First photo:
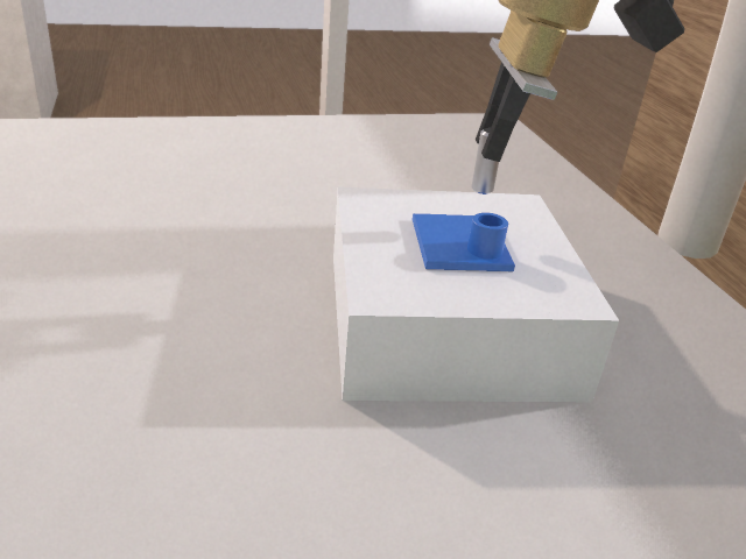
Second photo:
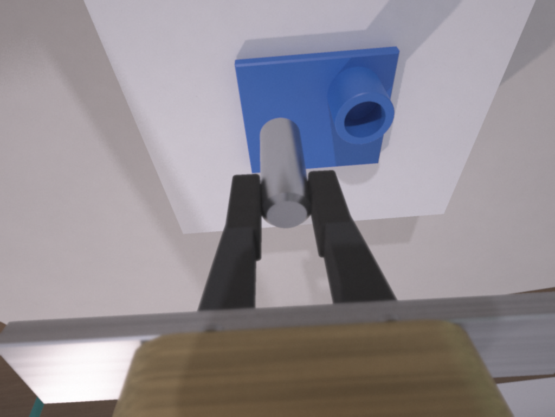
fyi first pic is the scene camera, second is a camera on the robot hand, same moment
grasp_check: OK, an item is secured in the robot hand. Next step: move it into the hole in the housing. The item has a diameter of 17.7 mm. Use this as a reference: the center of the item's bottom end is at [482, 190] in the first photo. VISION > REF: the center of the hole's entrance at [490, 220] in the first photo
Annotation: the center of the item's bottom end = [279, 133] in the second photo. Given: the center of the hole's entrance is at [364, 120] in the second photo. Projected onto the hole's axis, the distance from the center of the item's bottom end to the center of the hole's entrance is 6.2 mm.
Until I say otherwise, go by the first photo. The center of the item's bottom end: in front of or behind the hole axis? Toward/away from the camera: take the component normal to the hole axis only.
Behind
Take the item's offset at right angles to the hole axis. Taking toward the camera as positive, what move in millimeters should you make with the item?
37.4 mm
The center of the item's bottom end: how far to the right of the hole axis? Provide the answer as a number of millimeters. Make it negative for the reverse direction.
-10.4
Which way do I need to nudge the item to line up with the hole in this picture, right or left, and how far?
Right, 10.4 mm
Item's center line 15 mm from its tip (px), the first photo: [485, 172]
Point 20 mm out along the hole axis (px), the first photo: [495, 196]
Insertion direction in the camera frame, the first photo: [-0.08, 0.85, 0.53]
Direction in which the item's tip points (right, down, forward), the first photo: [-0.08, 0.85, 0.53]
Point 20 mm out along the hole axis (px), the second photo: [375, 146]
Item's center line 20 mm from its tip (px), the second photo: [282, 161]
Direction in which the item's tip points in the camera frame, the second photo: [-0.05, -0.72, 0.69]
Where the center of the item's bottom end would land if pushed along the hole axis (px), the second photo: [279, 125]
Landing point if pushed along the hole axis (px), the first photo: [480, 197]
